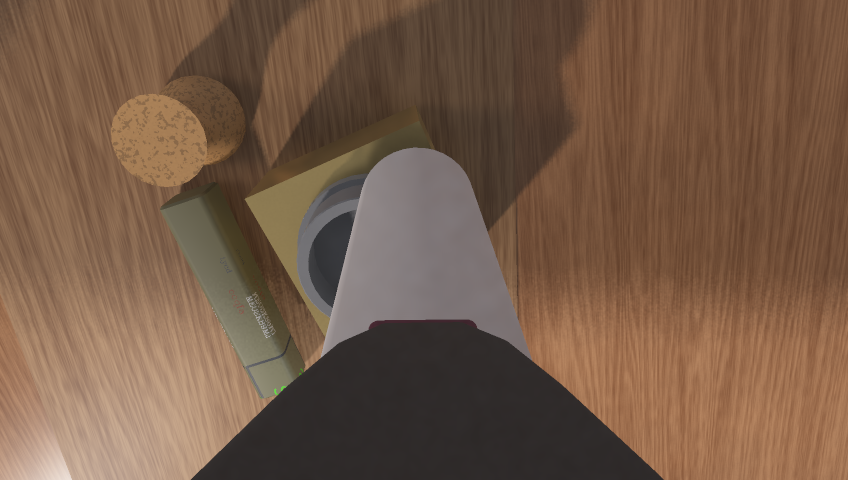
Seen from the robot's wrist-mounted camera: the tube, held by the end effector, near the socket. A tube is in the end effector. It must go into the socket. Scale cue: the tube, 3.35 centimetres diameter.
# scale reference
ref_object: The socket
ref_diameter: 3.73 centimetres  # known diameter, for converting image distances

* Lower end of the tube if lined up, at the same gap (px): [369, 267]
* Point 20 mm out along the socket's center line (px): [366, 295]
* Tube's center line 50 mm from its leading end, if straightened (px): [424, 274]
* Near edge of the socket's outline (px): [369, 208]

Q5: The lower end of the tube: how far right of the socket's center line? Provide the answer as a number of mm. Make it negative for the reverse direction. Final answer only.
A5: 14

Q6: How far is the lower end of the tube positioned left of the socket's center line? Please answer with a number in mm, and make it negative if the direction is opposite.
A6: -14
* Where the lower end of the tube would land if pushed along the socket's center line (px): [417, 202]

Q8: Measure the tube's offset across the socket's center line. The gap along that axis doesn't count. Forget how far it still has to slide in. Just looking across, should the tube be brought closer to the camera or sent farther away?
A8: farther away

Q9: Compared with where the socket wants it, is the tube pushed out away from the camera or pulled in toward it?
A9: Pulled in
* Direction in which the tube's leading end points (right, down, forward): [-0.03, -0.39, 0.92]
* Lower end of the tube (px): [417, 203]
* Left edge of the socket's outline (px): [308, 265]

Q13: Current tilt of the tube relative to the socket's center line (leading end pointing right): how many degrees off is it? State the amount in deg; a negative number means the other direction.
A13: 1

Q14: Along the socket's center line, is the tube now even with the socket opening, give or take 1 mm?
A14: Yes

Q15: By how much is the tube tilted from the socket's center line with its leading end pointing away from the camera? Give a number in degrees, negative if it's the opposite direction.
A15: -2
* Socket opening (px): [369, 266]
